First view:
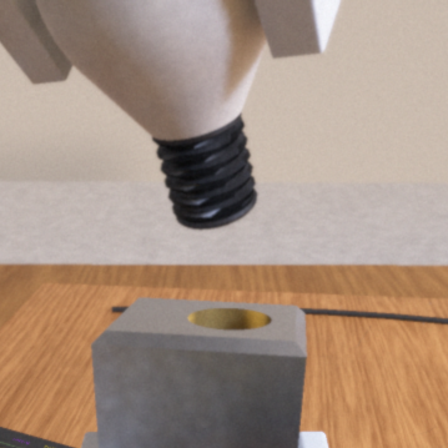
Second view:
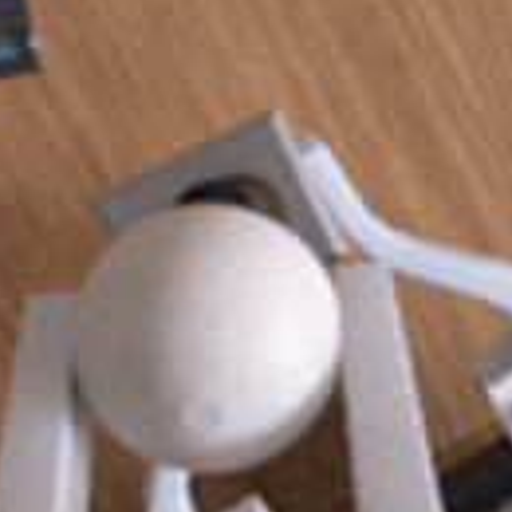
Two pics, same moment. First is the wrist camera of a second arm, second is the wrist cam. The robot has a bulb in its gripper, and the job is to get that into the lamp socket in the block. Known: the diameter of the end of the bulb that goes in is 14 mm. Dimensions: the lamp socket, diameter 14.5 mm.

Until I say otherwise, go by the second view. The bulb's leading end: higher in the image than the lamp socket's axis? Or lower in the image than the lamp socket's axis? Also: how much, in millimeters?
0 mm
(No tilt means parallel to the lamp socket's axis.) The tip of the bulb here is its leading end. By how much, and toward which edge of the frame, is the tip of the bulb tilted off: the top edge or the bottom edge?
25° toward the top edge
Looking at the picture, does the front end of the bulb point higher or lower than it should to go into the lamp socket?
higher
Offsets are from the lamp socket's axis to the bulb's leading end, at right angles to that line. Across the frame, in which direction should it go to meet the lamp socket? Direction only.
right
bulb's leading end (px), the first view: [216, 208]
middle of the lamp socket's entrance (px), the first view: [229, 318]
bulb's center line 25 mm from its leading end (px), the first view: [174, 30]
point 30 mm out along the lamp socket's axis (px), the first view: [236, 120]
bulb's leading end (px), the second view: [218, 221]
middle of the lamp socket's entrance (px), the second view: [240, 219]
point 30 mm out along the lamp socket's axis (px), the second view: [238, 219]
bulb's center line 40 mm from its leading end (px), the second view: [205, 373]
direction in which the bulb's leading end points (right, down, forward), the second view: [0.00, -0.47, 0.88]
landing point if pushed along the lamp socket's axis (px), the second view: [221, 221]
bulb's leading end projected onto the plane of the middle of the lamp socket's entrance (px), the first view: [214, 315]
